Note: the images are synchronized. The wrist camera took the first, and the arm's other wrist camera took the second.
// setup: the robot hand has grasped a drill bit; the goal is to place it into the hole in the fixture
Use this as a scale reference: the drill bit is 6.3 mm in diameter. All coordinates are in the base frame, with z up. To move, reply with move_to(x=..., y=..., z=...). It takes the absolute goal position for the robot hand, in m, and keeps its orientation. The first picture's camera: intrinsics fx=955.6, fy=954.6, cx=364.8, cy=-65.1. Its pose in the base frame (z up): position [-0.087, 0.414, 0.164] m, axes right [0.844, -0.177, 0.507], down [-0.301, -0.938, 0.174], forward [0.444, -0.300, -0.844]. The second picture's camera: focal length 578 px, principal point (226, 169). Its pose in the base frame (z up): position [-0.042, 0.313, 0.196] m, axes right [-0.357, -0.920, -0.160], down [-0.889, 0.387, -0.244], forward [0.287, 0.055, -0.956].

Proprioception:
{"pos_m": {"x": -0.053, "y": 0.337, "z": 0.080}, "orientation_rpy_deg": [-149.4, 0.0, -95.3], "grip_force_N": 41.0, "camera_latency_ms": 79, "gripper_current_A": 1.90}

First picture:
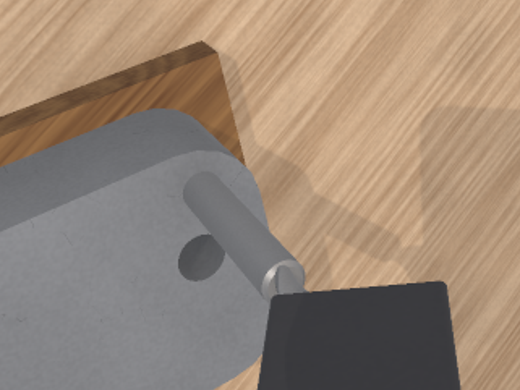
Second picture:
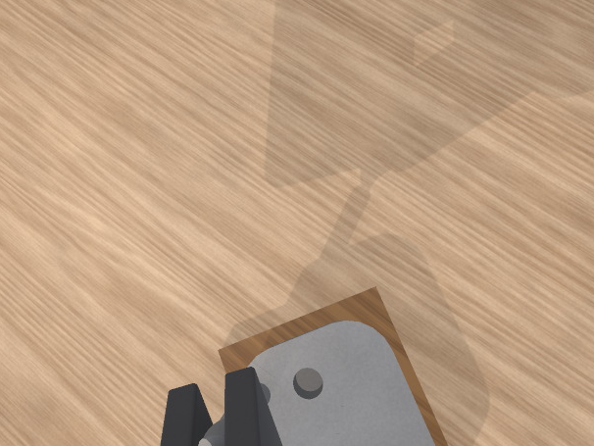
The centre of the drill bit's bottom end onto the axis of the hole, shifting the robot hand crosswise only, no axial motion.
move_to(x=-0.055, y=0.324, z=0.080)

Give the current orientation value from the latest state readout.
[-149.4, 0.0, -95.3]

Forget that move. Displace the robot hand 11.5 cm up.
move_to(x=-0.053, y=0.337, z=0.195)
